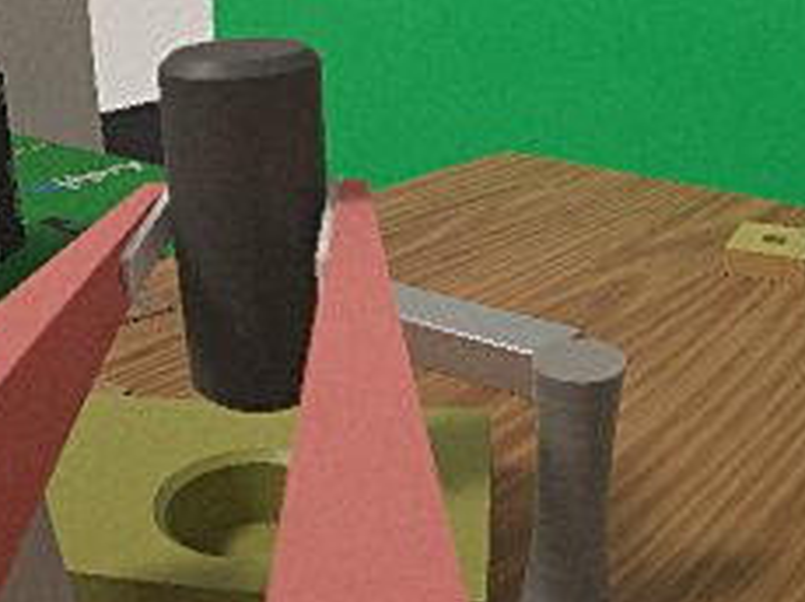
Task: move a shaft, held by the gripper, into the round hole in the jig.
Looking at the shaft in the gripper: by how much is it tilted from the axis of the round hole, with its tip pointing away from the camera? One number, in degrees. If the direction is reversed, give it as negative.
+2.5
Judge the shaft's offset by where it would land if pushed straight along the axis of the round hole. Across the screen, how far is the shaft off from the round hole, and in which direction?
6 mm to the right
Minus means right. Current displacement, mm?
-6 mm
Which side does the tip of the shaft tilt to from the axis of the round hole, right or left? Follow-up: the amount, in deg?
0.7 deg left
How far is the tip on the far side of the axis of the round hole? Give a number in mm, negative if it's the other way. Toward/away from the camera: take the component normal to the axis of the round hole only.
0
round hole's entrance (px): (246, 498)
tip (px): (264, 380)
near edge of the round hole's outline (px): (252, 549)
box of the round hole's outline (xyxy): [163, 454, 329, 550]
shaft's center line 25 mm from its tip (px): (252, 246)
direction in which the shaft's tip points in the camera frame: [0.02, 0.95, 0.30]
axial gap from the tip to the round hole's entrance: 24 mm
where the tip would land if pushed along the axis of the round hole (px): (278, 494)
